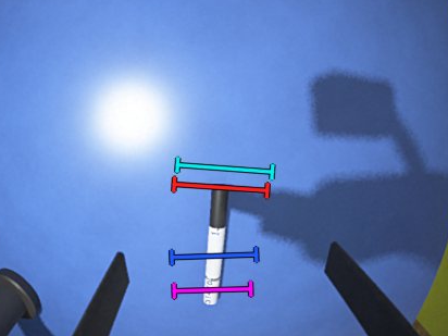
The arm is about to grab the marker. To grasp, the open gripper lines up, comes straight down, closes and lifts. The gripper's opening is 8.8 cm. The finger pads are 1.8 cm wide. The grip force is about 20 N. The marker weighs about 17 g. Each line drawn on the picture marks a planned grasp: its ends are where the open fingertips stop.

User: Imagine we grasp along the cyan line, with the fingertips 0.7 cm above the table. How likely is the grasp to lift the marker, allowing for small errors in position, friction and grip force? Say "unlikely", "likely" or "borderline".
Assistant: unlikely
